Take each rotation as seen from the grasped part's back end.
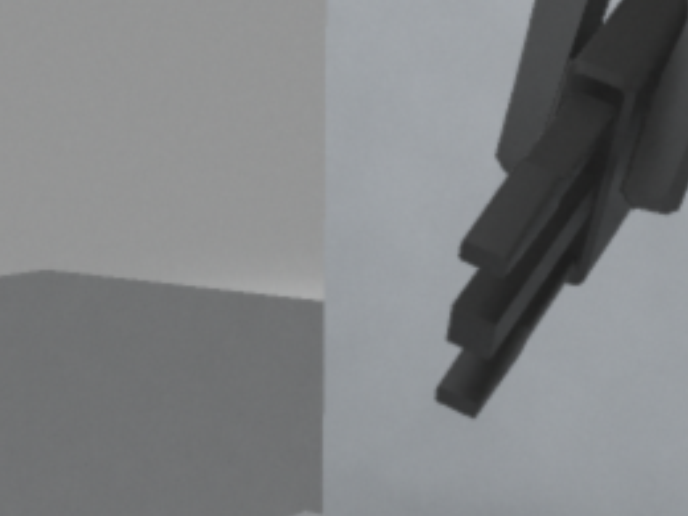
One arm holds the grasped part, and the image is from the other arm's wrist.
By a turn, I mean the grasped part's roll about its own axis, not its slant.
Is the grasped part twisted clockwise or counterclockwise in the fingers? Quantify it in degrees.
Counterclockwise, 13.2 degrees
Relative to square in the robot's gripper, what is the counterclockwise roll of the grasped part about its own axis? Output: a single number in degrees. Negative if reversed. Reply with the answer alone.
13.2
